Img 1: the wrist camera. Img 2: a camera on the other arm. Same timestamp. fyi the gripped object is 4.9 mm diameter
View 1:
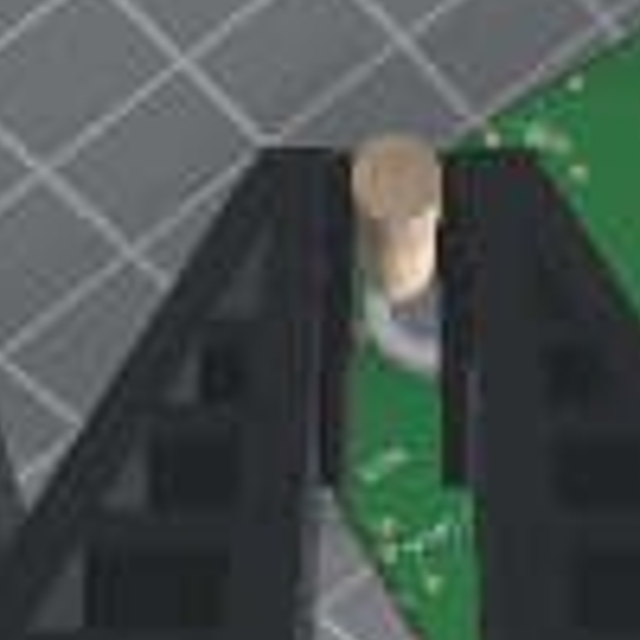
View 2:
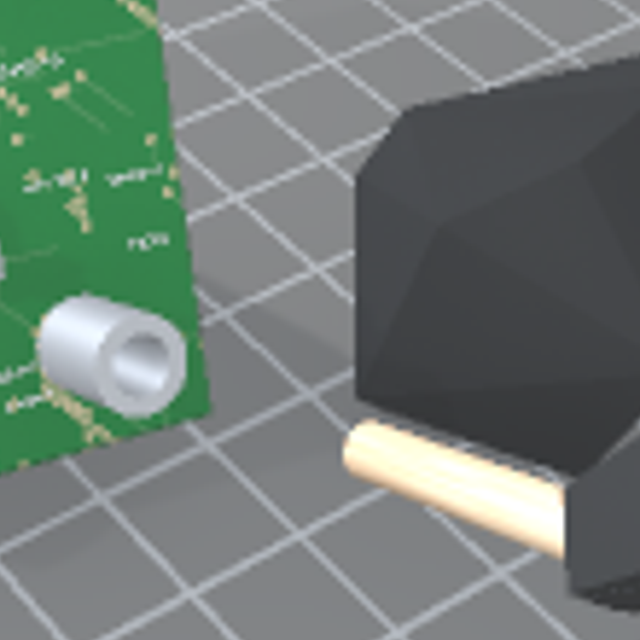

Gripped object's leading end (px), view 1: (396, 265)
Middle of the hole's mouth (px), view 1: (428, 302)
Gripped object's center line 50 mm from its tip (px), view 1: (396, 188)
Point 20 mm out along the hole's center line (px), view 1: (430, 283)
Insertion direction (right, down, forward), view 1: [0.00, 0.28, 0.96]
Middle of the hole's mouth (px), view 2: (141, 365)
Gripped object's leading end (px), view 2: (369, 451)
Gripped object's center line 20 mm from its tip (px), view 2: (526, 510)
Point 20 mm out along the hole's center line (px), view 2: (248, 405)
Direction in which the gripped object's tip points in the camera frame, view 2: [-0.36, -0.16, 0.92]
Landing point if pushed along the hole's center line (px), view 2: (163, 373)
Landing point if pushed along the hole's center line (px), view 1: (396, 301)
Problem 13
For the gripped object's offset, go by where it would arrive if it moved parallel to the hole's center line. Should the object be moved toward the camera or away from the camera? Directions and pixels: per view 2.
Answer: toward the camera
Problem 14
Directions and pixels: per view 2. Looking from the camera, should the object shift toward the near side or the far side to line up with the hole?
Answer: Near side
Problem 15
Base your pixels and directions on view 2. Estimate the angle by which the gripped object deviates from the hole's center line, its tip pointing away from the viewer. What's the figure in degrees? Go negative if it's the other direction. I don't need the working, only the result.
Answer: 0
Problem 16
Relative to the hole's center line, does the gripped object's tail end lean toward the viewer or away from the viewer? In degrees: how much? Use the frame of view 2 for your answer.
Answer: 0°
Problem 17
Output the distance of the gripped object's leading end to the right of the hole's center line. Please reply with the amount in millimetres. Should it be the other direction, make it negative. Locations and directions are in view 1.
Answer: -2.6
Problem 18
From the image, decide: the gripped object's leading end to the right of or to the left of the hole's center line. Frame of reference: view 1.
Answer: Left
